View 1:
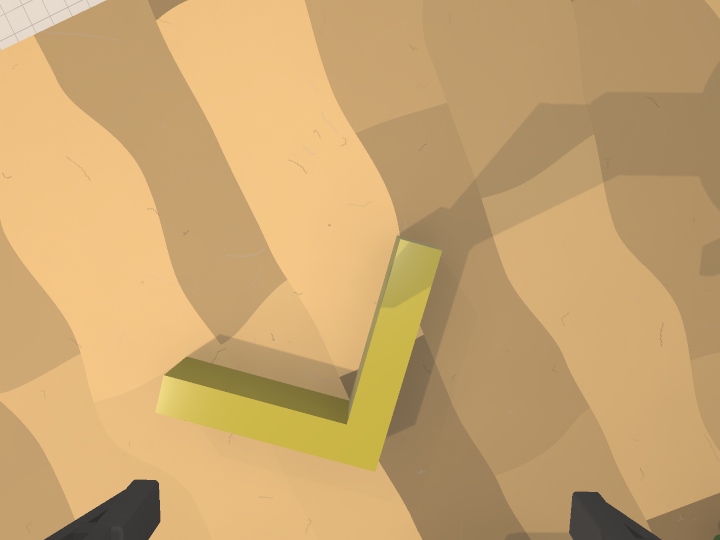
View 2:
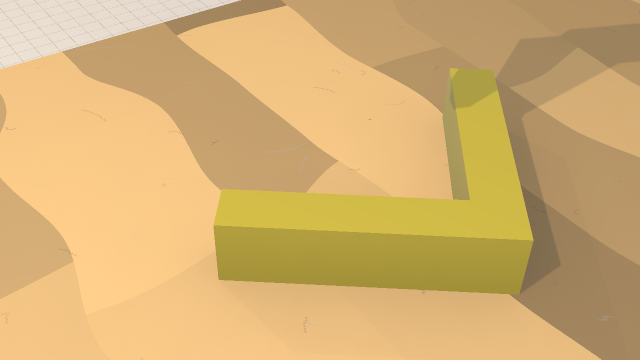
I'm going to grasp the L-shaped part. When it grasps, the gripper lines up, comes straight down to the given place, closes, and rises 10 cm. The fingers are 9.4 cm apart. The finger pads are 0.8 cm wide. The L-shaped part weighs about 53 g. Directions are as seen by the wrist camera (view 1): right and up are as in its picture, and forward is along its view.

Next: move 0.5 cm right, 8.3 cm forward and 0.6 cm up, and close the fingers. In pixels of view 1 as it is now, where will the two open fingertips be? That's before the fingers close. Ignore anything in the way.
[260, 384] and [488, 389]

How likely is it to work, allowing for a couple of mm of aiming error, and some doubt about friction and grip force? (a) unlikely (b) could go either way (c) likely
a
